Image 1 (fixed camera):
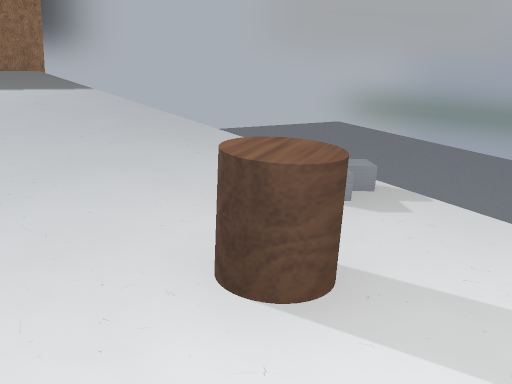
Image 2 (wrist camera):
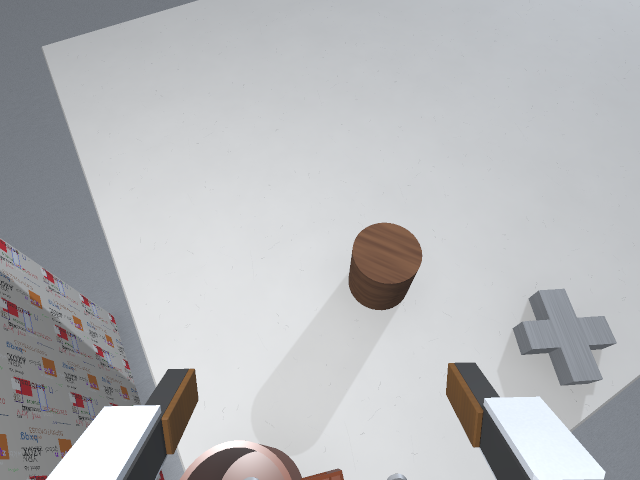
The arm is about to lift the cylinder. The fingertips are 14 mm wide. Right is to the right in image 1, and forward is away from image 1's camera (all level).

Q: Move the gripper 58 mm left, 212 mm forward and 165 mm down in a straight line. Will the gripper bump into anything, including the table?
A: No
